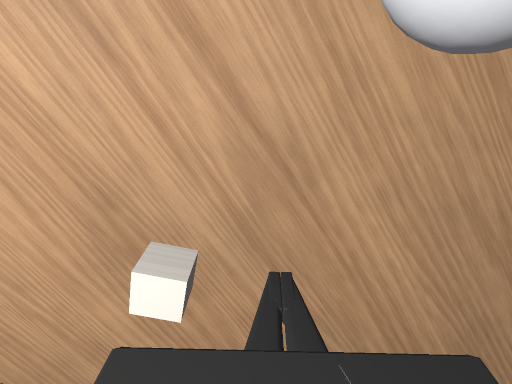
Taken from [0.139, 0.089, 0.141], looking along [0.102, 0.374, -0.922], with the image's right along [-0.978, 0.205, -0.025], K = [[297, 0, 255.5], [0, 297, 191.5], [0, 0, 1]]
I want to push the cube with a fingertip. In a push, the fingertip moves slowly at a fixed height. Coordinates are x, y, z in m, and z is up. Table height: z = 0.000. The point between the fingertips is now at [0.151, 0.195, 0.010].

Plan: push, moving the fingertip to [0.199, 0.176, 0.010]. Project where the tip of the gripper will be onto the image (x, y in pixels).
[184, 265]

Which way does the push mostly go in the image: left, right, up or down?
left

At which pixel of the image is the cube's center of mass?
[165, 280]

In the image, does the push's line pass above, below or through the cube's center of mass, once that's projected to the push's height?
Above it

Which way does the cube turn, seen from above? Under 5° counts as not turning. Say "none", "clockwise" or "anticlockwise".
anticlockwise

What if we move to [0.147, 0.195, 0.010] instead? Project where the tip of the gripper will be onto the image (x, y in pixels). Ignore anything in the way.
[286, 277]

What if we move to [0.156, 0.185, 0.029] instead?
[267, 290]
